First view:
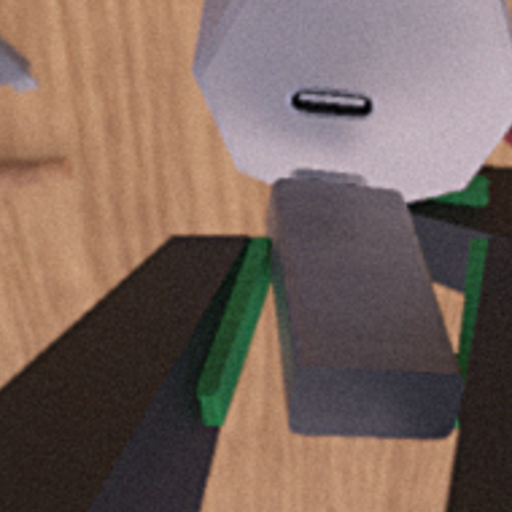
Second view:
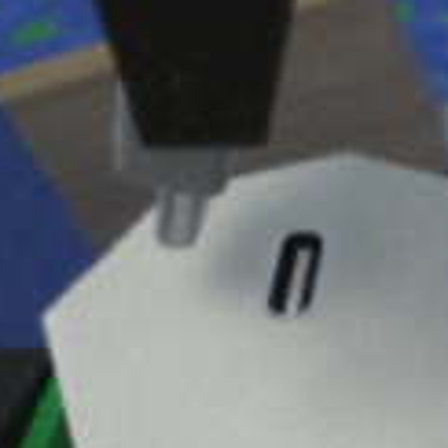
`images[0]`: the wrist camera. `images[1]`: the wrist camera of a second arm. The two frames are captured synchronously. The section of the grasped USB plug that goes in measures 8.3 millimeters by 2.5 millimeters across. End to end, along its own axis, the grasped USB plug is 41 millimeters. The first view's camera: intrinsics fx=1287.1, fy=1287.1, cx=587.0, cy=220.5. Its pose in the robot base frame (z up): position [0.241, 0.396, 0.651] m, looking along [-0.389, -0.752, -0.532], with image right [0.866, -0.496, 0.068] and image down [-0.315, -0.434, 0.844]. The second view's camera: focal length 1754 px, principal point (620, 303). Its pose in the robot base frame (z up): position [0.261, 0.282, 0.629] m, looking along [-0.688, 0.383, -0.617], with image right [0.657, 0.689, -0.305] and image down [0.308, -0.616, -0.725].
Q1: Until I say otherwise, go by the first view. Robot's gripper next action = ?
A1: Tilt the grasped USB plug's back end 6 degrees left and 13 degrees to the far side, pivoting on its tip. Turn it 5 degrees counterclockwise, as seen from its back end. Shift the grasped USB plug 0.62 cm to the near side. Then slide it straight in.

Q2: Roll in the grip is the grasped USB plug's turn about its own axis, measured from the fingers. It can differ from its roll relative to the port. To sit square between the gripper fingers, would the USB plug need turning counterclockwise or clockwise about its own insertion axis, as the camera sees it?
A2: Counterclockwise

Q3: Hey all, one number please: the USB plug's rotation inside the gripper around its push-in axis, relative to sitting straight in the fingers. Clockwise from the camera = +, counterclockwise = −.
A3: 13°
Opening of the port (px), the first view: (332, 103)
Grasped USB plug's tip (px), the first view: (328, 180)
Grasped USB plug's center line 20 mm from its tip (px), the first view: (348, 272)
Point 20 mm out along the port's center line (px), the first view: (329, 225)
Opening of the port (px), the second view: (296, 272)
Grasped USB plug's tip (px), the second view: (187, 207)
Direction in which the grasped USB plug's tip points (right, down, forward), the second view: [-0.24, 0.68, 0.69]
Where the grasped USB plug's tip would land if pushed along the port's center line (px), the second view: (200, 273)
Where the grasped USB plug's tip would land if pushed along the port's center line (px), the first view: (329, 150)

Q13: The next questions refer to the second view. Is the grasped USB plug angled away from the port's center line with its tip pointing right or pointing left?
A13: Left

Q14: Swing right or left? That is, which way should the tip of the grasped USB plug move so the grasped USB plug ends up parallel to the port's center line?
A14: Right
